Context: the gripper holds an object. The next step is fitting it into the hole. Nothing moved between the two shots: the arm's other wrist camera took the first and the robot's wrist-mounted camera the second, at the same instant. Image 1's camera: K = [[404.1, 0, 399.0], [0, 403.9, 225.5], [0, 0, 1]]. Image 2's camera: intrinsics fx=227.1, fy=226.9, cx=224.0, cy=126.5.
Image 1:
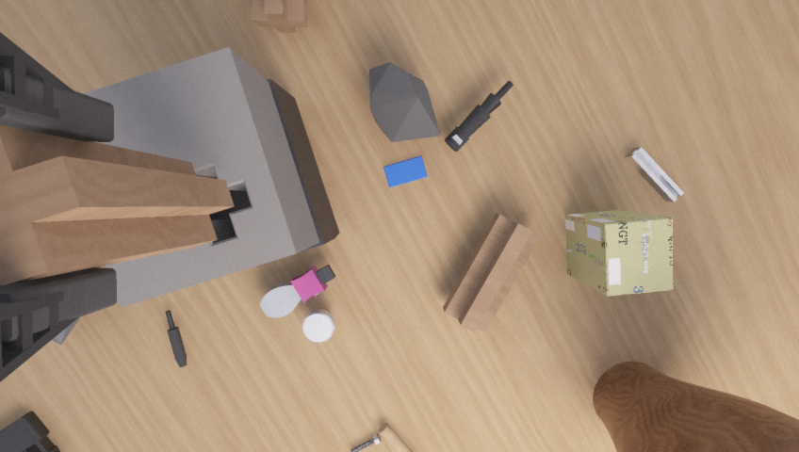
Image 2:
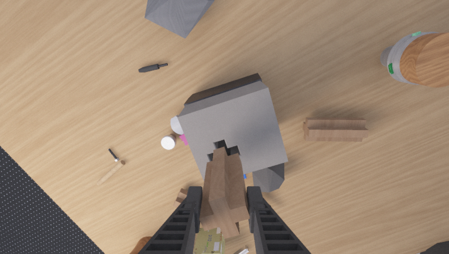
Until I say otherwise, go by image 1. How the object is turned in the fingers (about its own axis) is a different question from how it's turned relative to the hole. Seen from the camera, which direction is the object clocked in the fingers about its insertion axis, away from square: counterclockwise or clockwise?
counterclockwise
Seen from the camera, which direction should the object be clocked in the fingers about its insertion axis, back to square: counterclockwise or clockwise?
clockwise
